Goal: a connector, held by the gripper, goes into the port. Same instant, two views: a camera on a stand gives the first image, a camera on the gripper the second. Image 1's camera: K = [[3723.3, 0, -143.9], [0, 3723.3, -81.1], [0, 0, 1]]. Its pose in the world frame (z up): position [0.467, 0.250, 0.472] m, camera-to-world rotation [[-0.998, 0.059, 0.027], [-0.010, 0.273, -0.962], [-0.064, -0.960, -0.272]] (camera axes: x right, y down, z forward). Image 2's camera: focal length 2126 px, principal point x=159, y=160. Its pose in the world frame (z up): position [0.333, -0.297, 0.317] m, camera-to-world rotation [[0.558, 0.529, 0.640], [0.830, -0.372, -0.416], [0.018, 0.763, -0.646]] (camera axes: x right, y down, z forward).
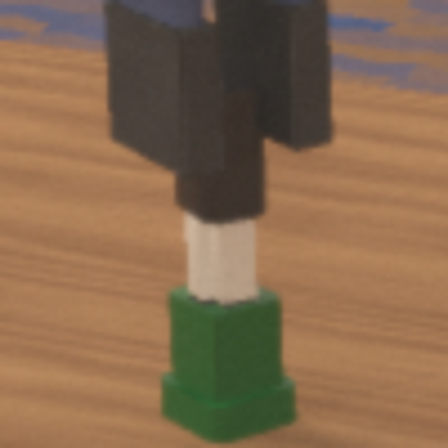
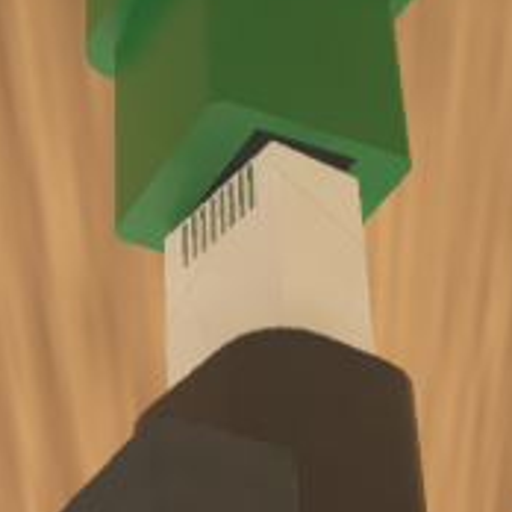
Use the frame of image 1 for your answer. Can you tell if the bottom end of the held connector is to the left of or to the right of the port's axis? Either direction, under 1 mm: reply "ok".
ok
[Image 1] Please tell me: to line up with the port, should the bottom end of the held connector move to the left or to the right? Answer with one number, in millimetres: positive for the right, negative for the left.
0
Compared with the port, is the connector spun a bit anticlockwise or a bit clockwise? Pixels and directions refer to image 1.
clockwise
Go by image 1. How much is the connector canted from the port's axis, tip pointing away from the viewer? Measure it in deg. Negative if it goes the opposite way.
0
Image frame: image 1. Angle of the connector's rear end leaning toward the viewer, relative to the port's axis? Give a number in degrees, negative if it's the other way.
0
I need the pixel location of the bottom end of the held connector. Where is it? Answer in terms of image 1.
x=224, y=290
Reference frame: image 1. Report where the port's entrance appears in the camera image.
x=224, y=293
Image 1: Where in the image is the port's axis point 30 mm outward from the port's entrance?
x=217, y=129
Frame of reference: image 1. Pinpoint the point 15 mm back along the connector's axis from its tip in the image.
x=221, y=208
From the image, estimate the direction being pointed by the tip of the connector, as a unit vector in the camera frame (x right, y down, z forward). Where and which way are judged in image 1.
[0.06, 0.96, 0.27]
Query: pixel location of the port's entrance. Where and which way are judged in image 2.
x=261, y=200
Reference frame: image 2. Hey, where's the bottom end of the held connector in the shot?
x=259, y=206
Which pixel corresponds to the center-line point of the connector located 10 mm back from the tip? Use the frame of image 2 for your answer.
x=266, y=335
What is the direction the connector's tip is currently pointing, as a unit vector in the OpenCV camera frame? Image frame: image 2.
[-0.01, -0.76, 0.65]
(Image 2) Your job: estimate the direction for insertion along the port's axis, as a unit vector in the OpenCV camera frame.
[-0.02, -0.76, 0.65]
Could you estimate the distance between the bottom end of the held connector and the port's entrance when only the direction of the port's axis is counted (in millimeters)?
1 mm
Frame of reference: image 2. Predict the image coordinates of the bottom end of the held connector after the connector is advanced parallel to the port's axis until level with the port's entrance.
x=259, y=200
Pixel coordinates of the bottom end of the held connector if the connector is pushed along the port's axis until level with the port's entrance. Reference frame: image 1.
x=224, y=293
